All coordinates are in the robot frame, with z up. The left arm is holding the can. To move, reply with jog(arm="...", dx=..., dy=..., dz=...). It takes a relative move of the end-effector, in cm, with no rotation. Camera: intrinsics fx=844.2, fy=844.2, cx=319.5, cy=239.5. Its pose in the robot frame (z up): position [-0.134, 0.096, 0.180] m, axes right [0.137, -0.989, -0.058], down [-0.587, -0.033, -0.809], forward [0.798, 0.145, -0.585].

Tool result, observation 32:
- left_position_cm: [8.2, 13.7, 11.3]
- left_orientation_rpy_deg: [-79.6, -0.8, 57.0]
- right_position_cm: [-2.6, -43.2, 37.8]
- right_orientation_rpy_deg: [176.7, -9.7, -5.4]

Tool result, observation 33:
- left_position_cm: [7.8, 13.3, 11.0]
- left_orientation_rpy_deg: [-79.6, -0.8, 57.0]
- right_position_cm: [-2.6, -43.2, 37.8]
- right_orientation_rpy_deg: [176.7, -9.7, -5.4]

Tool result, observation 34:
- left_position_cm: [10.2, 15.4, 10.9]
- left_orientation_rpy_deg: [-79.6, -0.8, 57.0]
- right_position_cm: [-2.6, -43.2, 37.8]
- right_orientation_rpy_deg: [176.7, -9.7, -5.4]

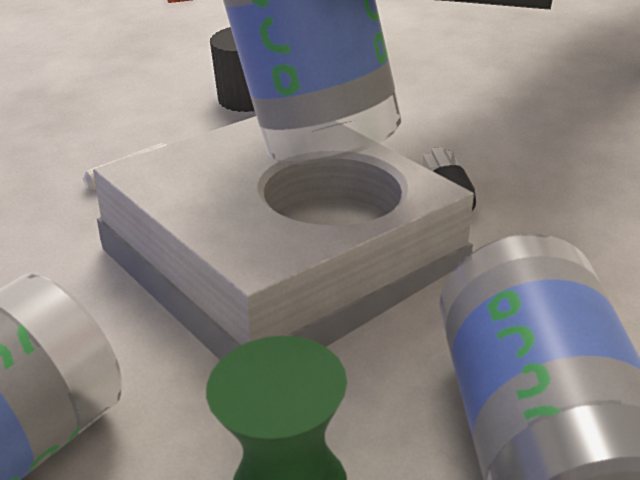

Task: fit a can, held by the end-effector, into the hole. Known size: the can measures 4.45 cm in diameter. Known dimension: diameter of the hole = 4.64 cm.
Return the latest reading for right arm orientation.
[176.7, -9.7, -5.4]
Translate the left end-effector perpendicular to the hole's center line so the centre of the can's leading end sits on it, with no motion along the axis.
jog(arm="left", dx=0.1, dy=0.1, dz=0.0)
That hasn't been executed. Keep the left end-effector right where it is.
jog(arm="left", dx=0.0, dy=0.0, dz=0.0)
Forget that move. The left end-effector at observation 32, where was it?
[8.2, 13.7, 11.3]
